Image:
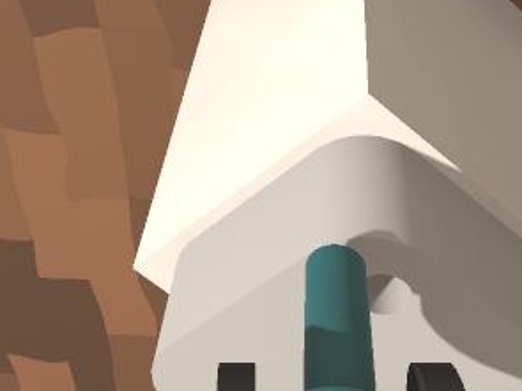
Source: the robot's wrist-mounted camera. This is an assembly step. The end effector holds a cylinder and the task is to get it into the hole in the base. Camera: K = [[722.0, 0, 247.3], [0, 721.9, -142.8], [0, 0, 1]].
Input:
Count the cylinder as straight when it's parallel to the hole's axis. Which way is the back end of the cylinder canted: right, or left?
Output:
It's canted right.
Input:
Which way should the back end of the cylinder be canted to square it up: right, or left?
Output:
It should be canted left.
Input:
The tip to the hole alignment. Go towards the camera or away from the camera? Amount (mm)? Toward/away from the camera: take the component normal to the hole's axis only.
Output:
away, 11.0 mm
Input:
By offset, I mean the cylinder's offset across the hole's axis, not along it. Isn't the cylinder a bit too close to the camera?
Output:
Yes
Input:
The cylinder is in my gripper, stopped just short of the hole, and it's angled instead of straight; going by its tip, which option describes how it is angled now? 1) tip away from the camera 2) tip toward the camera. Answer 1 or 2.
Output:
1
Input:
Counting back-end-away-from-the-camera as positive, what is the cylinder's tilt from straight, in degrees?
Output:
-7 degrees
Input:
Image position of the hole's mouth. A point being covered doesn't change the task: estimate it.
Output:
(382,294)
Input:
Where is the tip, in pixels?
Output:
(335,264)
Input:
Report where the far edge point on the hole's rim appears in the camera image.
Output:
(383,314)
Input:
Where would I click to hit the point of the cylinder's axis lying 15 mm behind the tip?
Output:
(338,367)
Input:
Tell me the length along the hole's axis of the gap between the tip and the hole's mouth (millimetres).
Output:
4.0 mm
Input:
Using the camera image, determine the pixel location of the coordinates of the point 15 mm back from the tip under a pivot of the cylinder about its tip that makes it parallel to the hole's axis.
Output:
(334,377)
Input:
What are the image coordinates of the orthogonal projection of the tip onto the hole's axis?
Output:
(384,321)
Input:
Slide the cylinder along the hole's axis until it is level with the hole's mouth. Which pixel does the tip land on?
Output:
(335,238)
